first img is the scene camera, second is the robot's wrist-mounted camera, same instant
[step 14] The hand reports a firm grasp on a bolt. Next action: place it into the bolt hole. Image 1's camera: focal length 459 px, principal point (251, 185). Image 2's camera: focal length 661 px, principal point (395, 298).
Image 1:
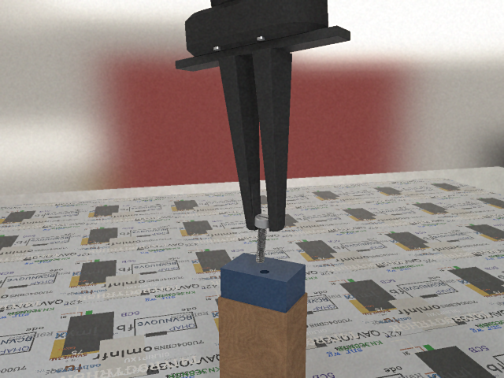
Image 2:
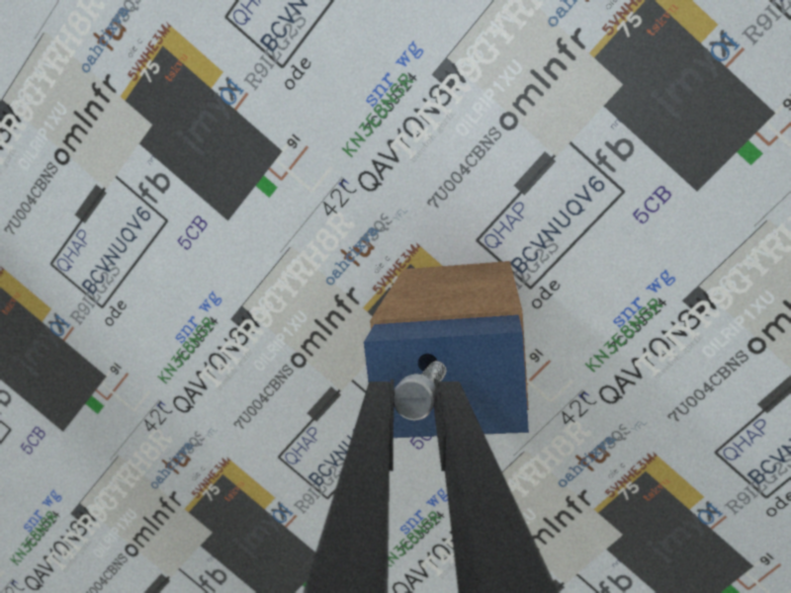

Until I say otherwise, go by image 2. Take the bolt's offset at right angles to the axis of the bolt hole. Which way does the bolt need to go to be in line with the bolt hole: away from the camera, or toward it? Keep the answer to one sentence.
It needs to go away from the camera.
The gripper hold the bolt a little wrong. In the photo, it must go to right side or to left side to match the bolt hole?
Left side
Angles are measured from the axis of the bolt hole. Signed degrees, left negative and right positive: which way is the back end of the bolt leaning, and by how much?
-8°
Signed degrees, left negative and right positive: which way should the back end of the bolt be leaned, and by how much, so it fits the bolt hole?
+8°
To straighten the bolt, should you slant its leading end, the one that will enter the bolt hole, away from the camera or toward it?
toward
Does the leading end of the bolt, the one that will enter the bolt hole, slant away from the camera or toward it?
away
